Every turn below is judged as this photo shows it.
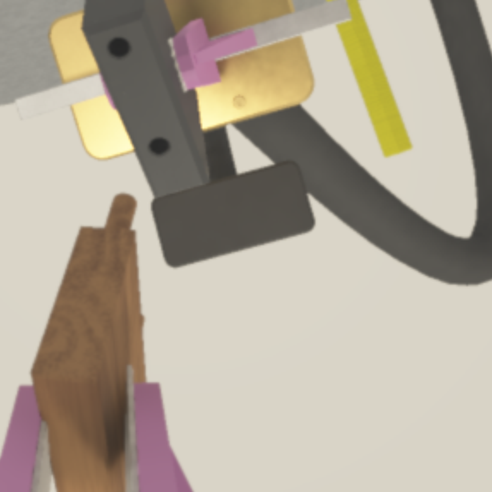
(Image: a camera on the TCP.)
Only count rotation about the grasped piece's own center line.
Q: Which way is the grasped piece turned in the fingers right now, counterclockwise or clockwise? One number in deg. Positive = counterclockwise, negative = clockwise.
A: 5.2
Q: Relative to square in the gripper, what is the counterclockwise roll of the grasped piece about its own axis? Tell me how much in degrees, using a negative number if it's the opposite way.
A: 5.2
